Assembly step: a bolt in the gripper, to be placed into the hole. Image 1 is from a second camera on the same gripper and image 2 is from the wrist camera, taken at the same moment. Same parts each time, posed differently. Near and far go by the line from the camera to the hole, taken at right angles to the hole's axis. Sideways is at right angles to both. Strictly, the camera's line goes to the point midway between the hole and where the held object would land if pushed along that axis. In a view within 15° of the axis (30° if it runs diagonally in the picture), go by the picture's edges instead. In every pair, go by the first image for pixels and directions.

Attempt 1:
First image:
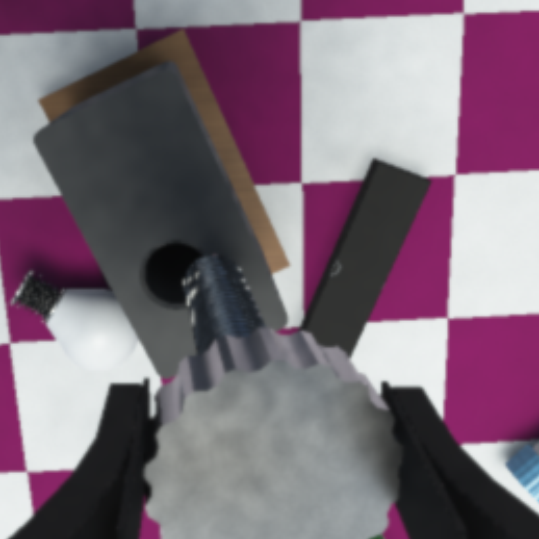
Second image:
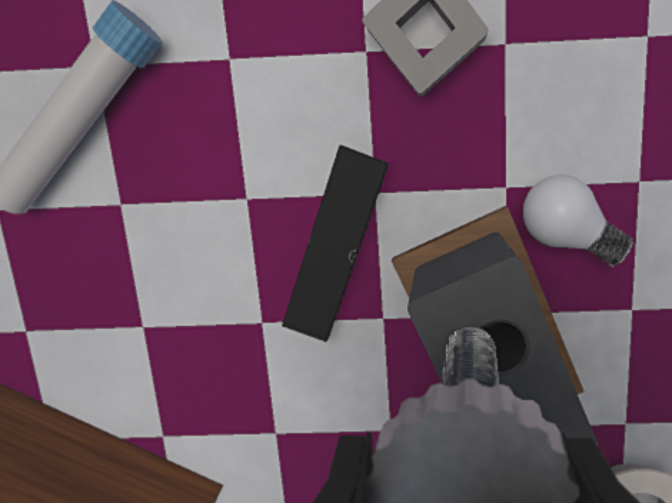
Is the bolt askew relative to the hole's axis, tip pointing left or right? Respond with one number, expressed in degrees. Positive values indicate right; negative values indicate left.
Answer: -3
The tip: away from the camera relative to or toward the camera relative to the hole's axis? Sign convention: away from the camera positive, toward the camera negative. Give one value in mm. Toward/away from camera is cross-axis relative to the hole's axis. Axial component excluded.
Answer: 1
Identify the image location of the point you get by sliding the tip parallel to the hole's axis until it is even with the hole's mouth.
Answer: [213, 277]
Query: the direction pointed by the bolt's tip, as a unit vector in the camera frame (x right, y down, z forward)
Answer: [-0.10, -0.28, 0.95]

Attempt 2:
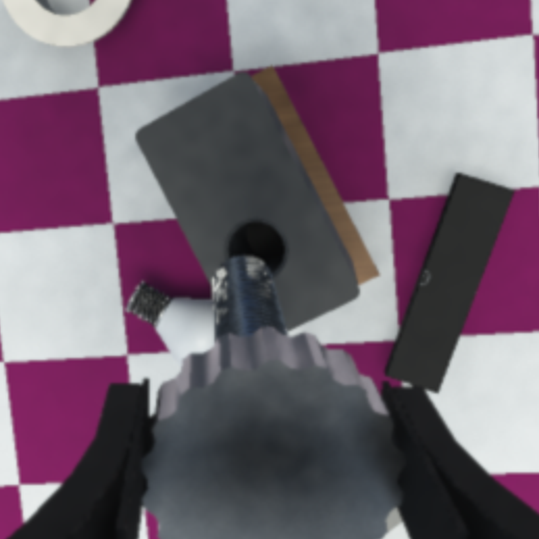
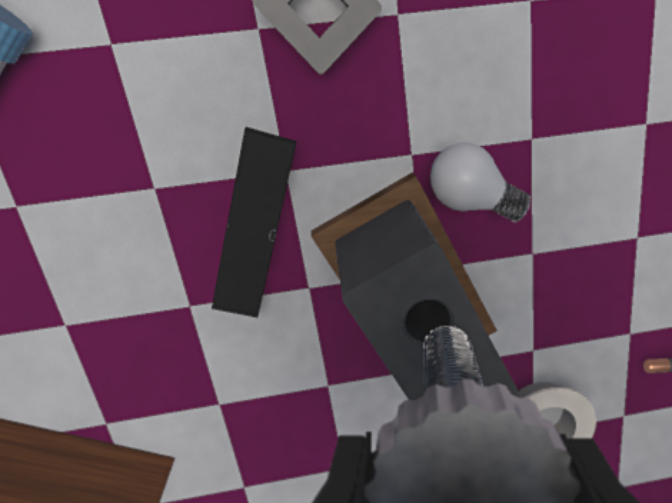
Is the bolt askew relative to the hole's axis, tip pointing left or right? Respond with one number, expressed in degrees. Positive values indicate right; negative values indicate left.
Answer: -9
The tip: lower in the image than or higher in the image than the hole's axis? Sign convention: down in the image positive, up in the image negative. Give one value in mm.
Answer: 5
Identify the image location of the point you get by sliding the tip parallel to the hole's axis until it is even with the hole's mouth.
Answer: [254, 267]
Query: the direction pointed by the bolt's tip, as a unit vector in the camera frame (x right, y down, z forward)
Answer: [0.00, -0.28, 0.96]

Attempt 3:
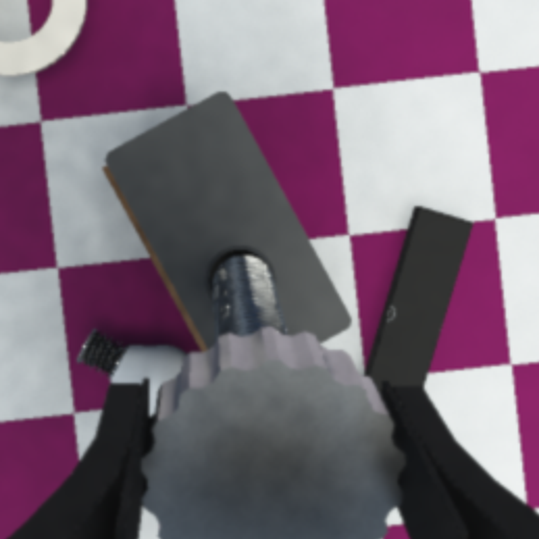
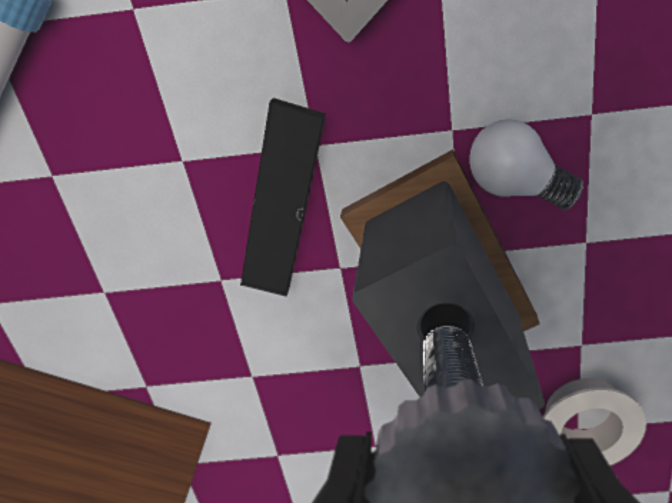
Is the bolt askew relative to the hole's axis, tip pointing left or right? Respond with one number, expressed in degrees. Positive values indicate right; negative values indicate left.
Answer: 0
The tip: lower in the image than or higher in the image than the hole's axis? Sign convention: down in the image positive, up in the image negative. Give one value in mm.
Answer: 0
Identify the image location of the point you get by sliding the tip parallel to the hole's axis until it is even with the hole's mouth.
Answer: [240, 280]
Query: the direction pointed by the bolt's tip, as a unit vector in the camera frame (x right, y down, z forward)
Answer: [0.00, -0.28, 0.96]

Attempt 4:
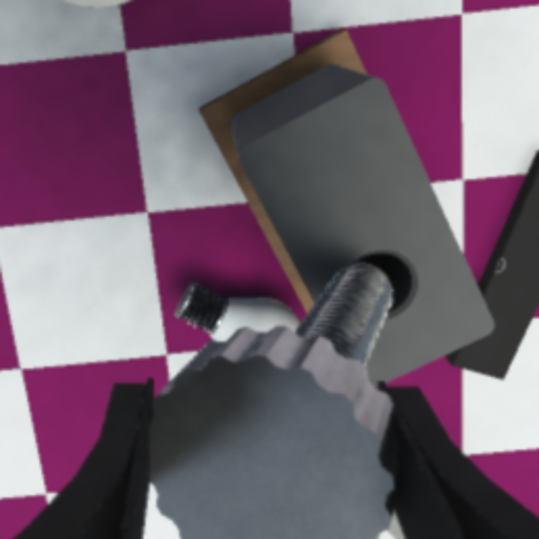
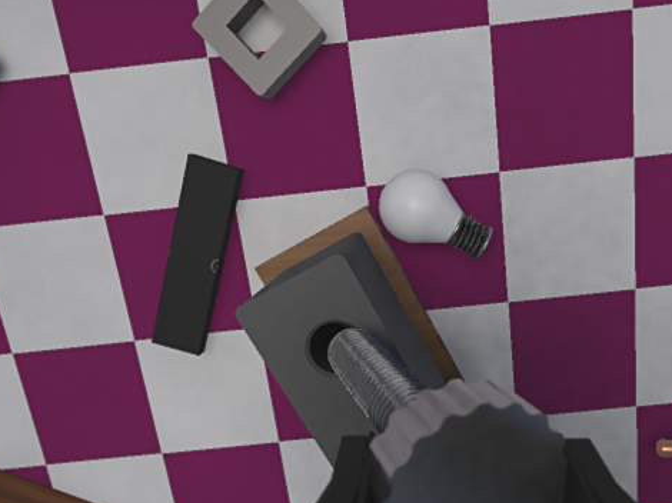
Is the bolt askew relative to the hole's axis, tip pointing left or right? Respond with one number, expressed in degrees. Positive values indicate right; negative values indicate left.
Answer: 17
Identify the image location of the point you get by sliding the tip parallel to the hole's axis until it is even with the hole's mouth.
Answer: [359, 287]
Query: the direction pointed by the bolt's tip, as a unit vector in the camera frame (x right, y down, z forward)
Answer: [0.36, -0.25, 0.90]

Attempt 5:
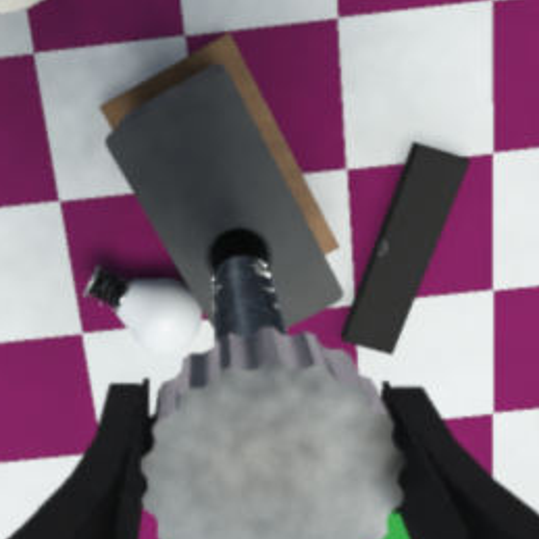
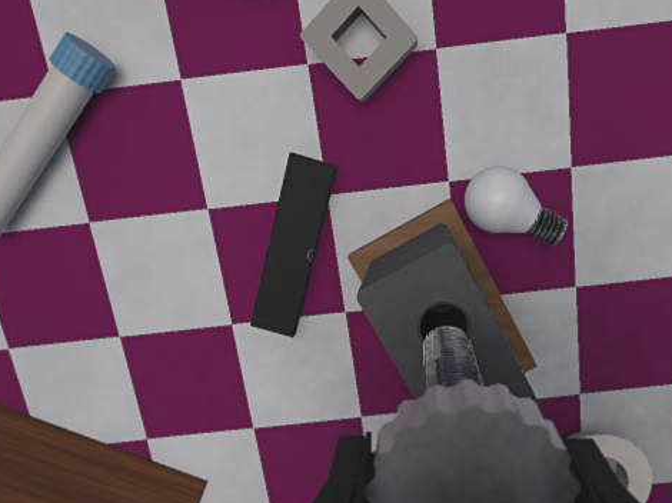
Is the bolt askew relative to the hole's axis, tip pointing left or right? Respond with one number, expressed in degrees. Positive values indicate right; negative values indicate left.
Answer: 0
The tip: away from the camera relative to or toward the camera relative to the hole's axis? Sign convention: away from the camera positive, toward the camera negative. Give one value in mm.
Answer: 0
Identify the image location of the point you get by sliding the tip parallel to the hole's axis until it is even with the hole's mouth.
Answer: [238, 257]
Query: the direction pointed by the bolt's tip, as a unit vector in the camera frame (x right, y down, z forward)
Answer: [0.00, -0.28, 0.96]

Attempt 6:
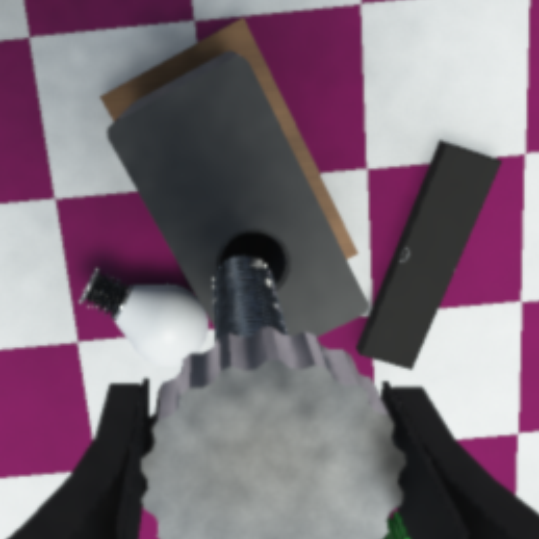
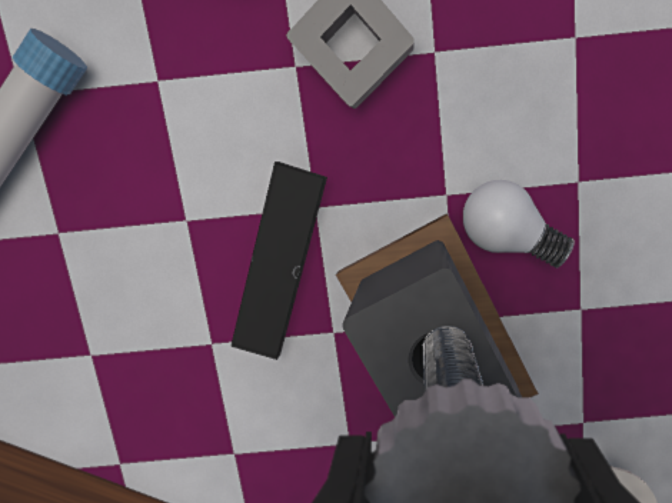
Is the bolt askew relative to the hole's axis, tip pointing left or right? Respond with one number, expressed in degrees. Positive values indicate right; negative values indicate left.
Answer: 0
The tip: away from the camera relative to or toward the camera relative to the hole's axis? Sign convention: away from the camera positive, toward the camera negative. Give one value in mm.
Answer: 4
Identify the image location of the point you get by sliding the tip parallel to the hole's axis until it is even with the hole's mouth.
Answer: [242, 281]
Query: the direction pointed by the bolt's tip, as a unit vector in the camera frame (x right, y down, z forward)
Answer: [0.00, -0.28, 0.96]
